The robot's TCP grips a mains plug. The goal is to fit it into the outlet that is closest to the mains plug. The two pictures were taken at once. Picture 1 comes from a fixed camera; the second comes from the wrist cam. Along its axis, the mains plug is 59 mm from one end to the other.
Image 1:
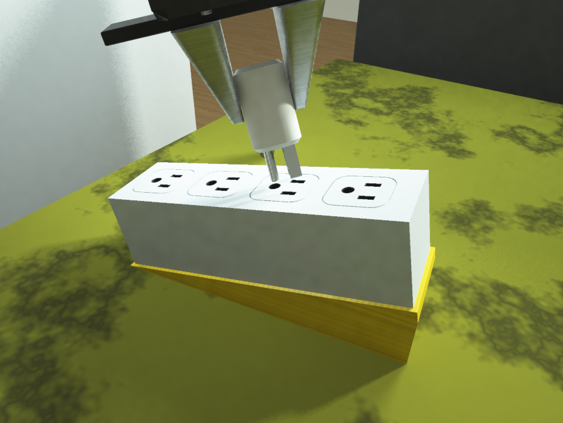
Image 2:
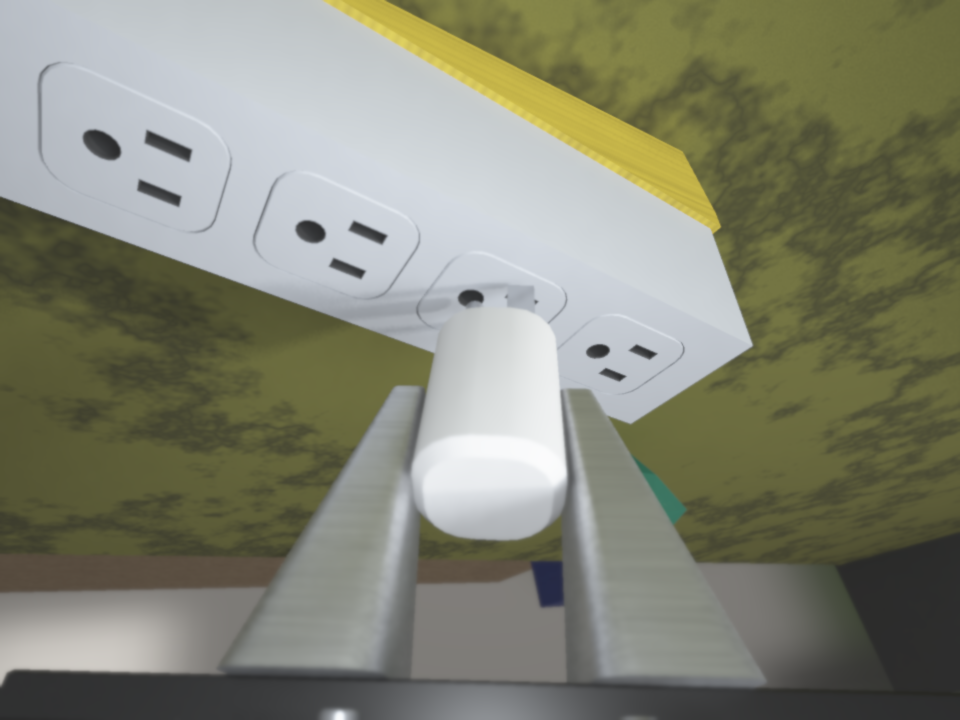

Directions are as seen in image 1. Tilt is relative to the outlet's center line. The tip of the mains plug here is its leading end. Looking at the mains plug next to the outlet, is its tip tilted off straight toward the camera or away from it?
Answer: Its tip is tilted off toward the camera.

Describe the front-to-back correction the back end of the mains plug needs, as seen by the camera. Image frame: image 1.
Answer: Leaning toward the camera

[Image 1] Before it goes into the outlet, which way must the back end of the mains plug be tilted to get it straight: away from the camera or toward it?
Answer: The back end must be tilted 15° toward the camera.

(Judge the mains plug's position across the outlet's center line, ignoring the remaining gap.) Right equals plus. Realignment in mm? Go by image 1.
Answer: -1.8 mm

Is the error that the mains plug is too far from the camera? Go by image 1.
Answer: Yes

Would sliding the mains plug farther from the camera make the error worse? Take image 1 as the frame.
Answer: Yes

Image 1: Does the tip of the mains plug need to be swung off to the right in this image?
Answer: No.

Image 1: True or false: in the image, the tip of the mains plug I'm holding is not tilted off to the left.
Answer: True
